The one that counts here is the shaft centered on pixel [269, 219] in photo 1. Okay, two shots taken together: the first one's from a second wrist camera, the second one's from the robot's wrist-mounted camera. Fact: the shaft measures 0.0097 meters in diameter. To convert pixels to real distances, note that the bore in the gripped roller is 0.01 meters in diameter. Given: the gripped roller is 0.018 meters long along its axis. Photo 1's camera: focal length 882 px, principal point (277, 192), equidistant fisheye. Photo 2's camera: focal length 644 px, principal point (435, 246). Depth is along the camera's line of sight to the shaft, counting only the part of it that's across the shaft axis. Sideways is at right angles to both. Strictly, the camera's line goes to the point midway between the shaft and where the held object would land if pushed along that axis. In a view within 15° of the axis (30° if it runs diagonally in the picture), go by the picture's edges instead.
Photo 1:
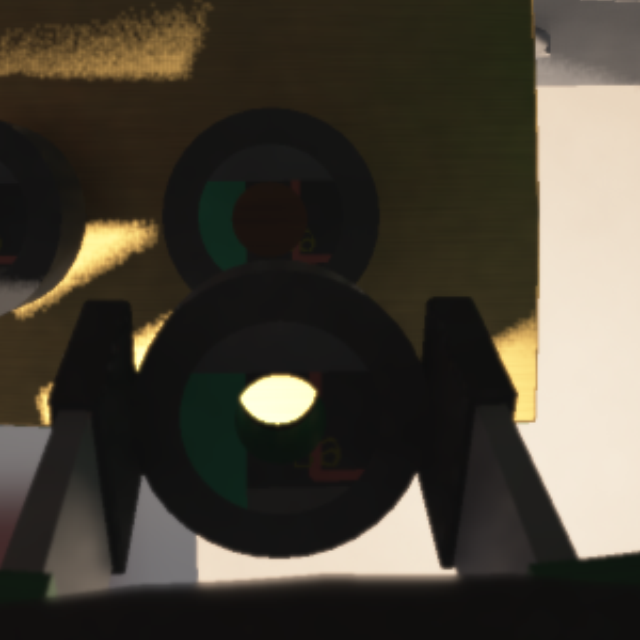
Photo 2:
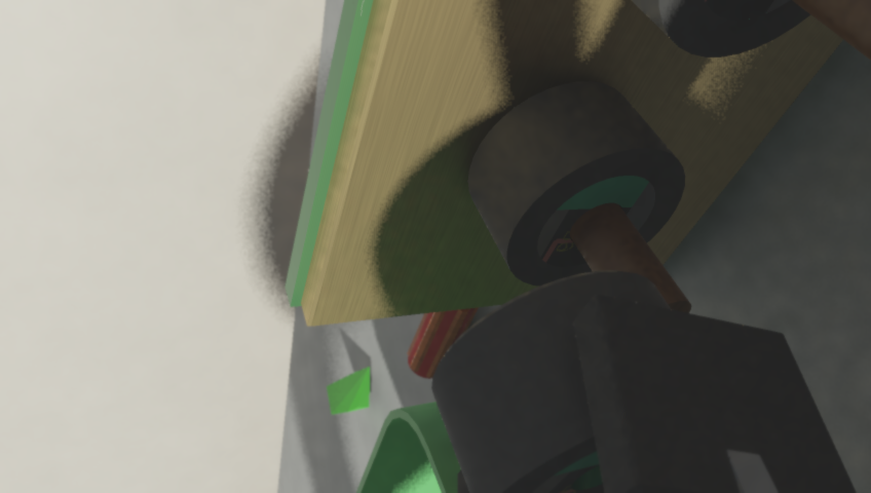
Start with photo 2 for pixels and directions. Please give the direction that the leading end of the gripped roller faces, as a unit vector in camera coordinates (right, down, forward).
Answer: [-0.33, -0.75, 0.58]
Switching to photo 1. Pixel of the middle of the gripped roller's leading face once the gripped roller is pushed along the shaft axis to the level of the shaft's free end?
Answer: (277, 385)
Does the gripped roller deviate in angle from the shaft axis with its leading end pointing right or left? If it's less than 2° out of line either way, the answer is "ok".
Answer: ok
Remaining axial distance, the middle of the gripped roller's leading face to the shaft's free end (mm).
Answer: 0.5 mm
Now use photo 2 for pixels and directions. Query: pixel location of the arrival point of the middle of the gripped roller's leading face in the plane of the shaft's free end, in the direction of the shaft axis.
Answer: (542, 341)
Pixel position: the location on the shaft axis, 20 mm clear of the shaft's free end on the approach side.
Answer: (744, 441)
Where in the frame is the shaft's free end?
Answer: (662, 320)
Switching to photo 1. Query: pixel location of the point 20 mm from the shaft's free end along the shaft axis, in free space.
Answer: (267, 223)
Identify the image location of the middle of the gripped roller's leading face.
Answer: (277, 385)
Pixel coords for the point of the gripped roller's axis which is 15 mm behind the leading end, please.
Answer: (280, 413)
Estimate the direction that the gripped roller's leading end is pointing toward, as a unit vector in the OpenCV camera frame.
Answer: [-0.02, 0.01, 1.00]
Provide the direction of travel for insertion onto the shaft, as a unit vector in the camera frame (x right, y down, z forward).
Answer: [0.00, 0.01, 1.00]
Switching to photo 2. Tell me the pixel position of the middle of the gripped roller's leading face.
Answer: (544, 344)
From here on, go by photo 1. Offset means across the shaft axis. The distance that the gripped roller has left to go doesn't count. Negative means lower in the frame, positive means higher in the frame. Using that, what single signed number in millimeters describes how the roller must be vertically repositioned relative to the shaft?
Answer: +21.6 mm
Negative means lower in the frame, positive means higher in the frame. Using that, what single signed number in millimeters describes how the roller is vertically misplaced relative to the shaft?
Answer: -21.6 mm
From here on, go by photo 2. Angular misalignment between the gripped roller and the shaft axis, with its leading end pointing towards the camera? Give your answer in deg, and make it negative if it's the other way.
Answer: 1
